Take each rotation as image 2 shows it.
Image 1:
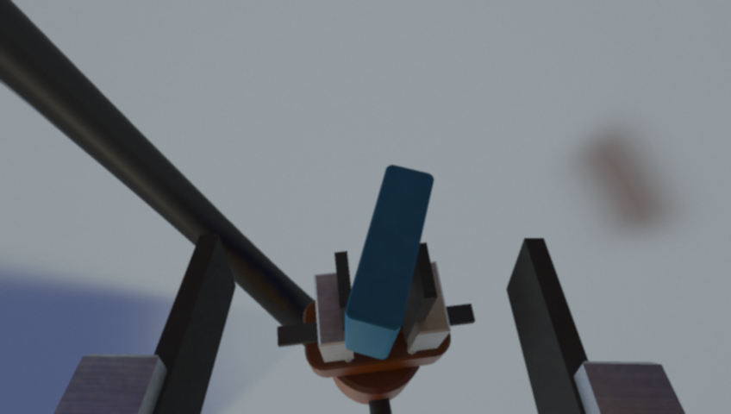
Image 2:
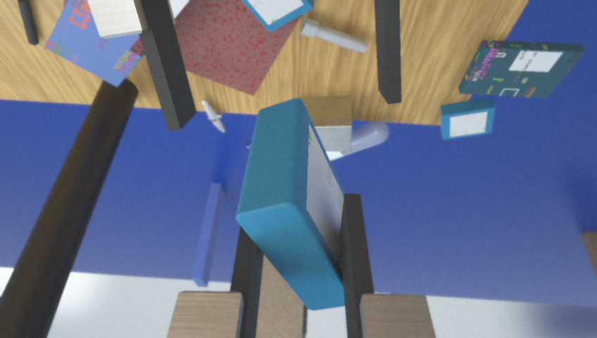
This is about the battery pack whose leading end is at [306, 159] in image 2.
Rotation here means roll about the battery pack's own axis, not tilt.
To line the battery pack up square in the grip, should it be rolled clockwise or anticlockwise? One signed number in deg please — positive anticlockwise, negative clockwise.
-22
